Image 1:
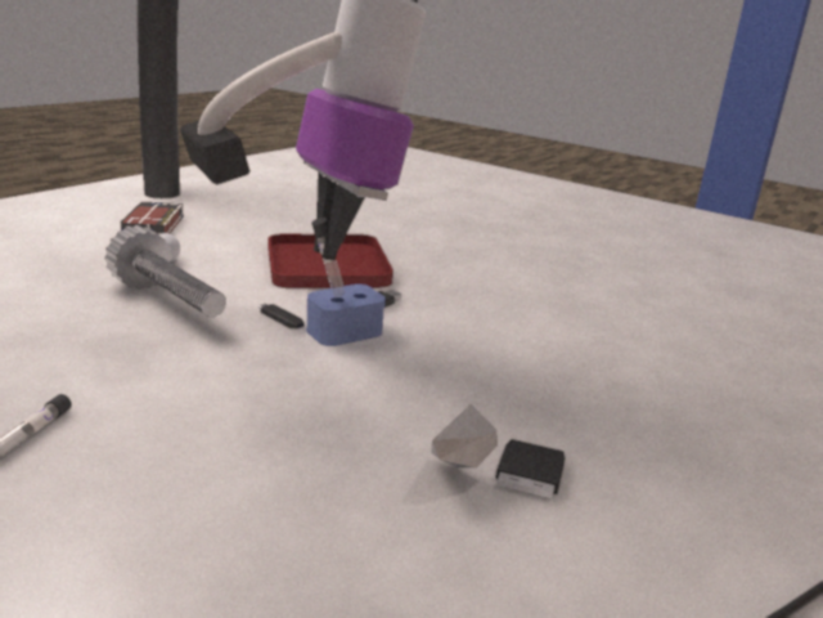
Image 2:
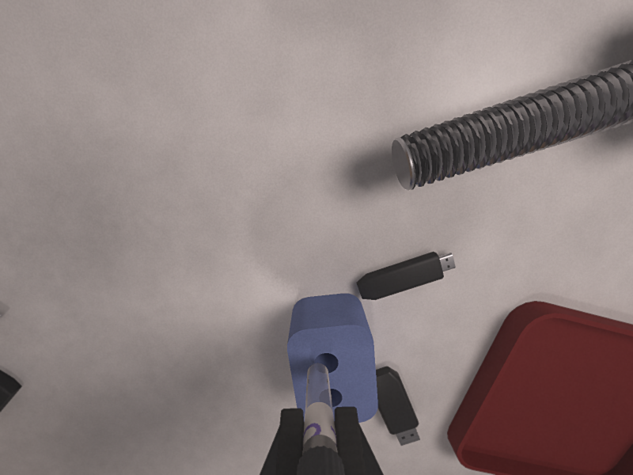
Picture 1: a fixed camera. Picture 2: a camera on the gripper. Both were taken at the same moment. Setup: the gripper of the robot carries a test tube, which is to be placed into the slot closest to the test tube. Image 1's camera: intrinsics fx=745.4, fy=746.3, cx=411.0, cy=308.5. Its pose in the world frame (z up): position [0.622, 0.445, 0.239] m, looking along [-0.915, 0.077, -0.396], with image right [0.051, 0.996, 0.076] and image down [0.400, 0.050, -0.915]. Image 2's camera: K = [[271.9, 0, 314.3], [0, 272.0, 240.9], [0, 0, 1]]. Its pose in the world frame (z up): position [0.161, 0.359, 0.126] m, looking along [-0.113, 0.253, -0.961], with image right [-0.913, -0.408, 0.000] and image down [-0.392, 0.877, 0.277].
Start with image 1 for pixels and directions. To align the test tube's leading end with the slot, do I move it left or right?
left
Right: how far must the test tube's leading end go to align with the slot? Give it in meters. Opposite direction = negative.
-0.001
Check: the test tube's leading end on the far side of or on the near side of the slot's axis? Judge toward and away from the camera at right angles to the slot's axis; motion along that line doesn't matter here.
near side
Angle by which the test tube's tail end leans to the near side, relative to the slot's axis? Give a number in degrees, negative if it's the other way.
7
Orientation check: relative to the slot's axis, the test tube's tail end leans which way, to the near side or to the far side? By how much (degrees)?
near side, 7°
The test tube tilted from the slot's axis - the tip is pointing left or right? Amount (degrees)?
right, 16°
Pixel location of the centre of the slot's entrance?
(337, 300)
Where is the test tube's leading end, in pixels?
(339, 294)
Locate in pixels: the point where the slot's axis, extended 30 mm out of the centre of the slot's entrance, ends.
(339, 260)
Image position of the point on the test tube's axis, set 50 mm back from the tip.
(322, 232)
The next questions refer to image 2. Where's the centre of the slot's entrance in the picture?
(326, 363)
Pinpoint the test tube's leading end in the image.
(317, 372)
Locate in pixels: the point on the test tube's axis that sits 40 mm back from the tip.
(319, 443)
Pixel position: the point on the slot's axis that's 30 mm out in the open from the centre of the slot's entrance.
(330, 428)
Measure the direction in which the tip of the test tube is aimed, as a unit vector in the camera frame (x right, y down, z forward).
[0.00, 0.02, 1.00]
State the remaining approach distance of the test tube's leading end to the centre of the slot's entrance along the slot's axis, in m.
0.006 m
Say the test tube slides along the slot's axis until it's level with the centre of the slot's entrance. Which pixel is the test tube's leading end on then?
(317, 362)
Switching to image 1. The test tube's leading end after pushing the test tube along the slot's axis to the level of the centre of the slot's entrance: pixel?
(339, 301)
